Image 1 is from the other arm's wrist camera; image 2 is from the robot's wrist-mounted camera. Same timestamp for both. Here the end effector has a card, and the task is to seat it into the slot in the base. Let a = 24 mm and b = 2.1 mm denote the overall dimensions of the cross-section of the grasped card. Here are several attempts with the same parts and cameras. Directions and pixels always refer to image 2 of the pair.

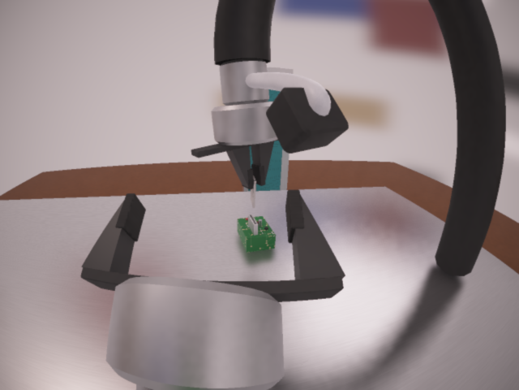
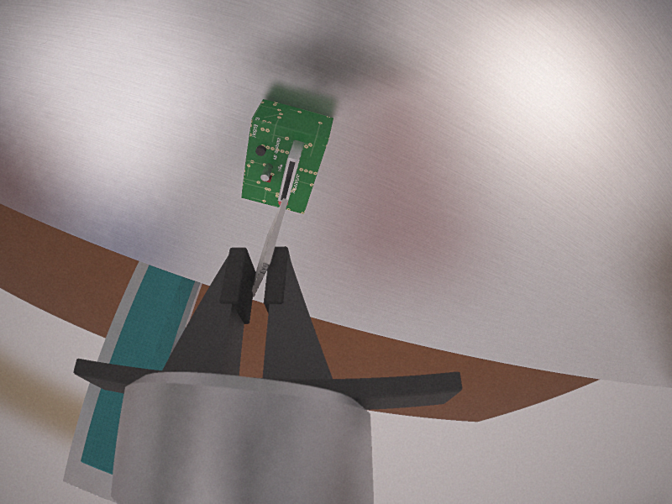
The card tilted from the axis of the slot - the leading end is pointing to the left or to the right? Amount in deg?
right, 1°

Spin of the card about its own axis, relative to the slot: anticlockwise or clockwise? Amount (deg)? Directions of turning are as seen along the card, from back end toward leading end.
clockwise, 8°

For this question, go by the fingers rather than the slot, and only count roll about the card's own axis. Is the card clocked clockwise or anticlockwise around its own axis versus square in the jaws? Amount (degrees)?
clockwise, 26°

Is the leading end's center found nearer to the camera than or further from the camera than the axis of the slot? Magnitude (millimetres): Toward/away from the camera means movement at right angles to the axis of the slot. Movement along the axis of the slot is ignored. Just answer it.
further, 3.4 mm
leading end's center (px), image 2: (277, 218)
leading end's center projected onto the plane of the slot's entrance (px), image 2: (286, 187)
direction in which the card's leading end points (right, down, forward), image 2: [0.09, -0.75, 0.66]

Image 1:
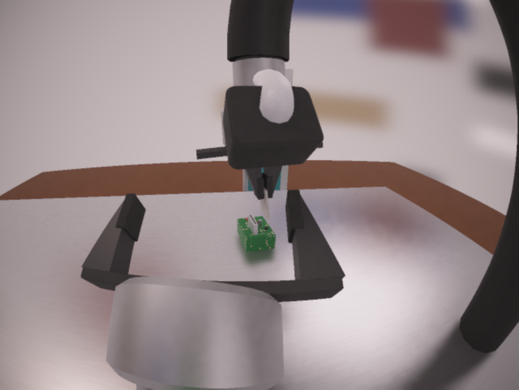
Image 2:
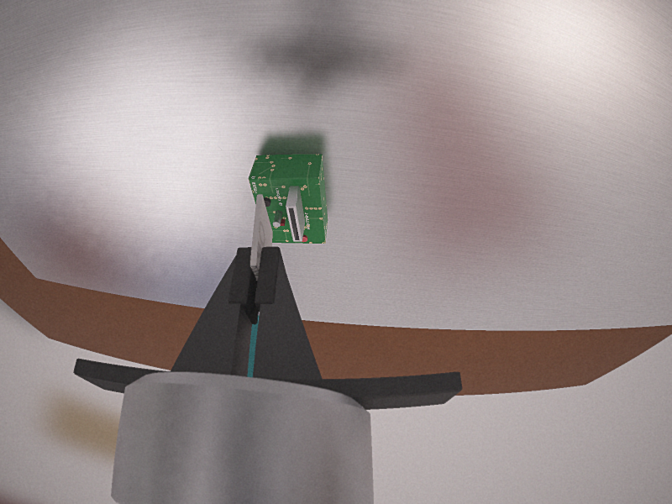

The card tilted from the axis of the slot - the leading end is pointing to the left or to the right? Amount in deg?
left, 7°

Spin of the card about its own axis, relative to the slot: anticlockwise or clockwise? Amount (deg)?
clockwise, 1°

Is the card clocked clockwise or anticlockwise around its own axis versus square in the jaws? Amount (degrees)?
0°

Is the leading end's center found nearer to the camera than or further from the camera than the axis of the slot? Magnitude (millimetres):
nearer, 23.6 mm
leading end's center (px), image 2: (265, 214)
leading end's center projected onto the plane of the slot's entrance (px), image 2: (272, 185)
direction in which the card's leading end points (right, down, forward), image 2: [-0.07, -0.82, 0.57]

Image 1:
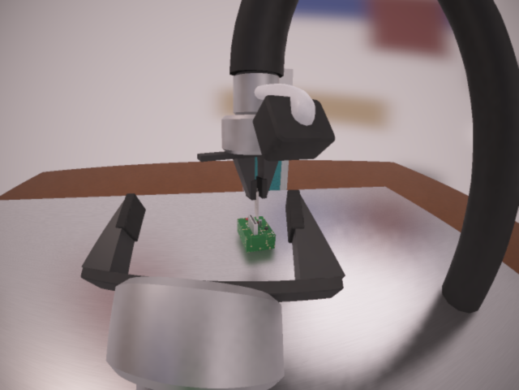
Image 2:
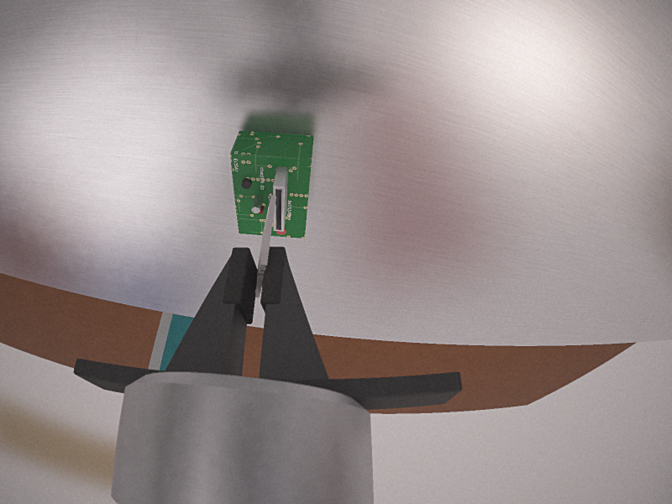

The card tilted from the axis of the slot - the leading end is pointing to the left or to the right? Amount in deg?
left, 1°

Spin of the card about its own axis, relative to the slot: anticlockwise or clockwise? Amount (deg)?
clockwise, 10°

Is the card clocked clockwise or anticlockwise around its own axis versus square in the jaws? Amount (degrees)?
clockwise, 18°

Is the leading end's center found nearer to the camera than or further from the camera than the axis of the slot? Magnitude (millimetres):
nearer, 3.0 mm
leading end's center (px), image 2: (269, 215)
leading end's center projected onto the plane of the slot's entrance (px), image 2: (271, 204)
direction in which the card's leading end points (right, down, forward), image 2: [-0.01, -0.80, 0.60]

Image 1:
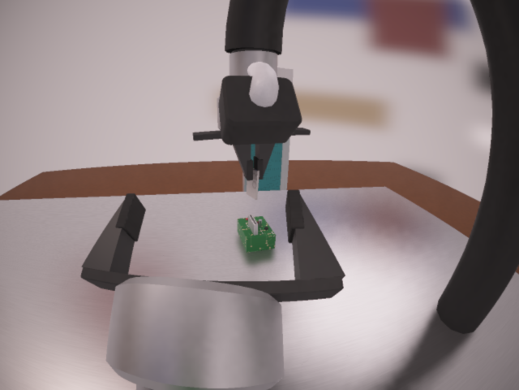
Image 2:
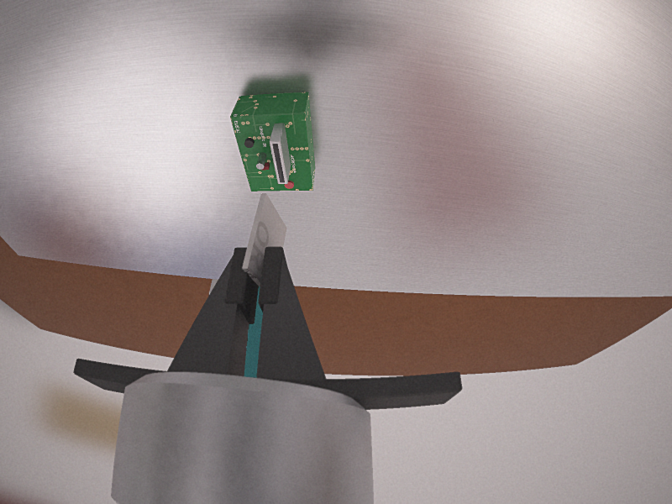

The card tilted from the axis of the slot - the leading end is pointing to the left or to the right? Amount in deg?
right, 3°

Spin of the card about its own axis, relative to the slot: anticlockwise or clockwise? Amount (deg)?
anticlockwise, 11°

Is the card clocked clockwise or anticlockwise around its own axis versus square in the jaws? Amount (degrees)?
anticlockwise, 11°

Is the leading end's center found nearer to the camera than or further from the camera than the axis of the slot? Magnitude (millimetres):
nearer, 1.3 mm
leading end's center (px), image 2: (274, 211)
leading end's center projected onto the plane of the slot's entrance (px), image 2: (283, 162)
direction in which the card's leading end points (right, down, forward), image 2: [0.09, -0.86, 0.50]
